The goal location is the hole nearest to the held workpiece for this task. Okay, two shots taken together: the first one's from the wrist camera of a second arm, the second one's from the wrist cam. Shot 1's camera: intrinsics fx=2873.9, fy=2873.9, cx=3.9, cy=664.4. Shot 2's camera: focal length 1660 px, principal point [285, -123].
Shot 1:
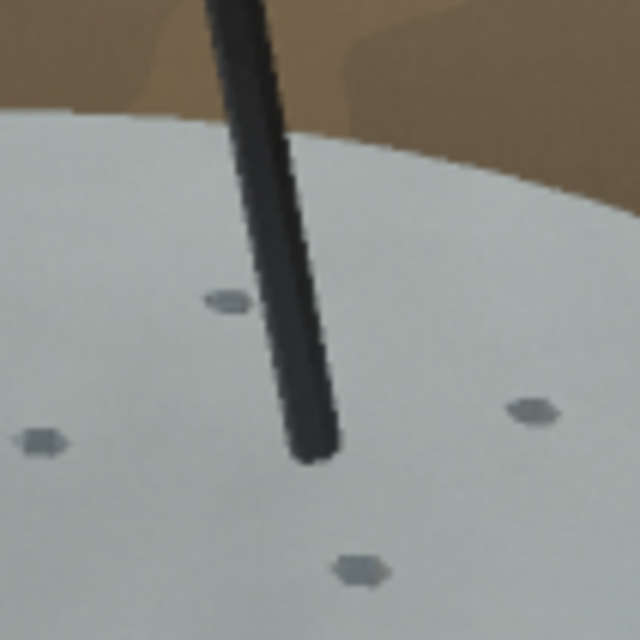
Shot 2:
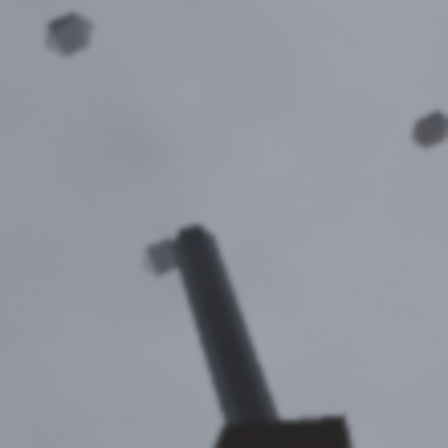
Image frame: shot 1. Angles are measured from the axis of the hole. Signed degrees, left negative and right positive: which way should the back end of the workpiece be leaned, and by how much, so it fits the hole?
+16°
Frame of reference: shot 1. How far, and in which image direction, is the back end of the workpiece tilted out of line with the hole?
16° to the left
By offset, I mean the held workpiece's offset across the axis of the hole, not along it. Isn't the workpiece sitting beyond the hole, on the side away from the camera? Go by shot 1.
Yes
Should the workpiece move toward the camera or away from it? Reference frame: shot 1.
toward
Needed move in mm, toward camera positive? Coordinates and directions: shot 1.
5 mm
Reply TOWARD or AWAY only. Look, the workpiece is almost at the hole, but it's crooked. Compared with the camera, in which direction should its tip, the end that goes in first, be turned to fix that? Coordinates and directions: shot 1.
AWAY
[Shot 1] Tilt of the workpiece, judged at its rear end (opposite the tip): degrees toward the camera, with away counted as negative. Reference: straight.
-2°
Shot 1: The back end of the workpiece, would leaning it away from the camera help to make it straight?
No
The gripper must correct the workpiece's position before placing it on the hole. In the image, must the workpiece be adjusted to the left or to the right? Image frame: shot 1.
To the right
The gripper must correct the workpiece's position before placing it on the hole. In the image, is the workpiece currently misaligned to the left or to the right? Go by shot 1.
To the left
